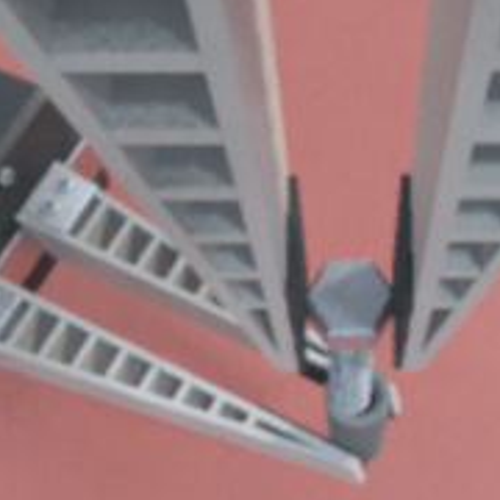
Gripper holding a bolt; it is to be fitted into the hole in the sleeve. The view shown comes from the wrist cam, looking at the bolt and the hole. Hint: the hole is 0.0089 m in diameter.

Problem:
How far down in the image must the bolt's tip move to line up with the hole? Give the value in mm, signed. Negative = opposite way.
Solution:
-5.3

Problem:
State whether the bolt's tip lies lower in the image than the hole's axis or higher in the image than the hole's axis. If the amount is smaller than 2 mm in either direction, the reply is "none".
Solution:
Lower

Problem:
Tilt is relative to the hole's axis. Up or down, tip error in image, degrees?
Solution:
Down 2°

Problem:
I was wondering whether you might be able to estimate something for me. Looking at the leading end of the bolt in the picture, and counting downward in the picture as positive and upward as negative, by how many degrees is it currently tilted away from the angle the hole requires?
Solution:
+2°
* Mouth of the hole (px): (357, 394)
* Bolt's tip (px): (350, 396)
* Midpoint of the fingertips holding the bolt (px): (349, 318)
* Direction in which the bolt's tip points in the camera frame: [0.00, 0.34, 0.94]

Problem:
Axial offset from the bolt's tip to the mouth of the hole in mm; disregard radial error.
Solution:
Unclear from nearly end-on: about 10 to 32 mm. A look from the side would help.
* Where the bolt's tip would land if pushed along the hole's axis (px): (350, 417)
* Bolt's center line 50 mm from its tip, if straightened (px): (349, 319)
